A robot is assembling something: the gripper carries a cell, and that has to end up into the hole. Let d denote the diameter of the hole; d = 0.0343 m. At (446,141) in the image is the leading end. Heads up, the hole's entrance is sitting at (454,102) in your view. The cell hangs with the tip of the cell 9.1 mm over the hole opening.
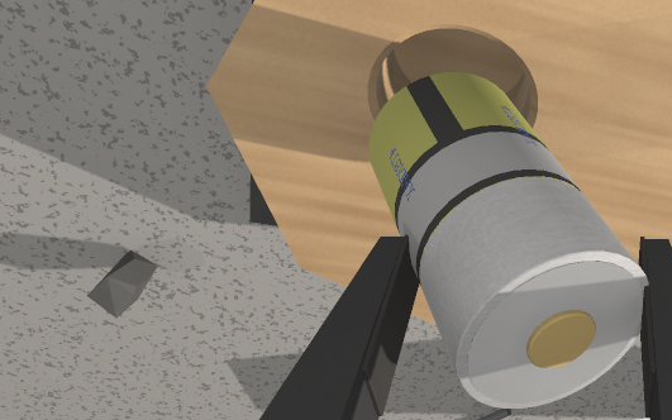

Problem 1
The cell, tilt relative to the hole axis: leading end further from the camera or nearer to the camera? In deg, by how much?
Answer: further, 6 deg
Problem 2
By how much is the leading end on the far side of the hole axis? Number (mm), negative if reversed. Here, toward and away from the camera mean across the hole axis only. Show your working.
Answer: Leading end at (446,141), hole at (454,102)
Gap along the axis ≈ 9.1 mm
Pushed straight in, it lands at (449,118)
Its miss has a component of 16.3 px further from the camera
Scale that way ≈ 3.76 px/mm
Offset = 16.3 / 3.76 = 4.3 mm
Answer: 4.3
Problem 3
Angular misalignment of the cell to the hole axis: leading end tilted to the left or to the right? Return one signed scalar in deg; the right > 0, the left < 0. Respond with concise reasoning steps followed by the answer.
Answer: Leading end at (446,141)
50 mm back along its center line: (533,290)
If it were straight, that would be at (421,315)
The difference has a component of 107.3 px to the right
At about 6.15 px/mm, that's 107.3 / 6.15 = 17.4 mm
Its rear end leans asin(17.4 / 50) = 20° that way, so its leading end points to the left
Answer: -20
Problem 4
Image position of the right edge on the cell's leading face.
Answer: (515,139)
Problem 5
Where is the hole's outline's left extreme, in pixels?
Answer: (375,89)
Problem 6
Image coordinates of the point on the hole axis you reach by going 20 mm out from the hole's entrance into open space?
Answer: (447,154)
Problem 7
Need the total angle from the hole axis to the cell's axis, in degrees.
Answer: 21 deg
